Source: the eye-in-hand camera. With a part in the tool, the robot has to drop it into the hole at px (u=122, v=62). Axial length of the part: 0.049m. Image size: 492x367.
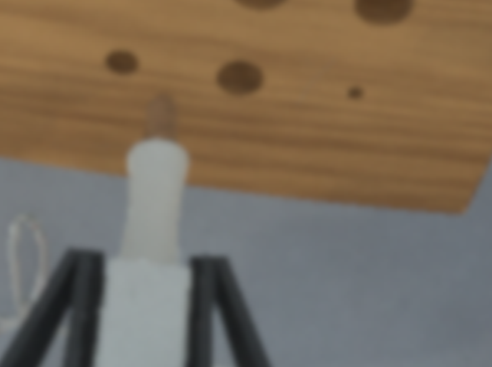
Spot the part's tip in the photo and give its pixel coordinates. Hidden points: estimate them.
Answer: (163, 99)
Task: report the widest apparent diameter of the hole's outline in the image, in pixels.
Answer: 34 px
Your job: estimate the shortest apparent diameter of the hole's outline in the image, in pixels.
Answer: 25 px
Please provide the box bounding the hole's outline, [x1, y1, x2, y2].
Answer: [105, 49, 139, 75]
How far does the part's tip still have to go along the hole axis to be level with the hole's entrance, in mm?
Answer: 8 mm
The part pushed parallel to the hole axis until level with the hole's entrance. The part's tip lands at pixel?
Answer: (168, 61)
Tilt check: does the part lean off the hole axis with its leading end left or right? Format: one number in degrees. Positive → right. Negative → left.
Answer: -1
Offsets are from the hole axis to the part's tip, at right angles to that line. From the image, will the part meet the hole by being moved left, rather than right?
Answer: Yes
